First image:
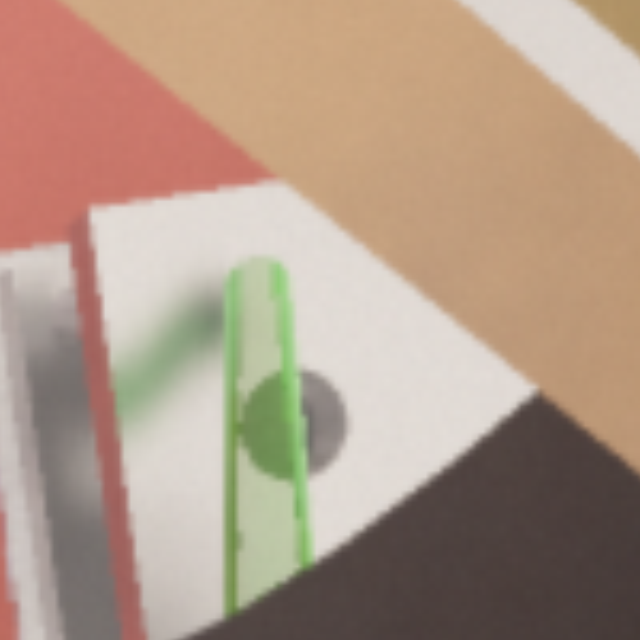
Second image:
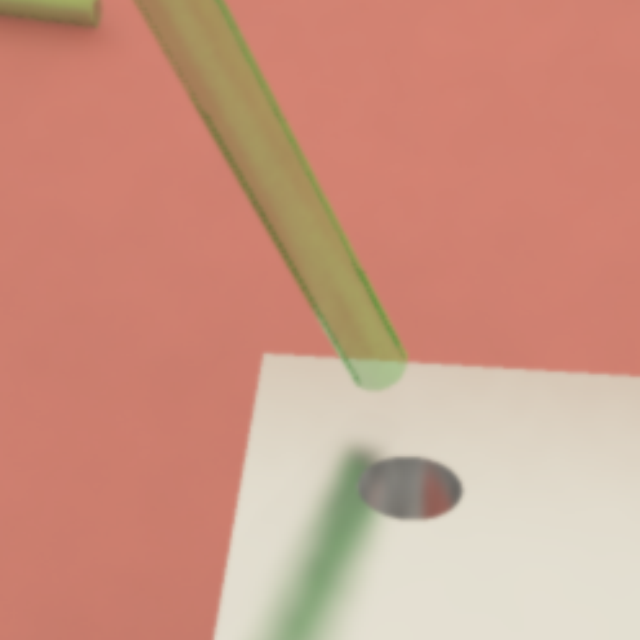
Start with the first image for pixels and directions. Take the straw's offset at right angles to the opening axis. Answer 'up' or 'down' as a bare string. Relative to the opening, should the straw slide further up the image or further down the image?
down
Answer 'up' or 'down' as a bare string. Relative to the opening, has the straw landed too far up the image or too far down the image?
up
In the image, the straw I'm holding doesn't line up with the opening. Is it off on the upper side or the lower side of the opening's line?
upper
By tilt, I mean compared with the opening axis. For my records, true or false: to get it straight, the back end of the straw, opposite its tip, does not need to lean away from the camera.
False
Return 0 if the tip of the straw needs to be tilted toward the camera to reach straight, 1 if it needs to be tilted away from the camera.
0
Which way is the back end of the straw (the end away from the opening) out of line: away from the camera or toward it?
Toward it
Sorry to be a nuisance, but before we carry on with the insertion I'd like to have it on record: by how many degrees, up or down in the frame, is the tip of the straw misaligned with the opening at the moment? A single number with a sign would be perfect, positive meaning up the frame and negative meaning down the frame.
+19°
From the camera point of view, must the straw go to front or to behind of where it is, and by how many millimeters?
To behind, 1.9 mm
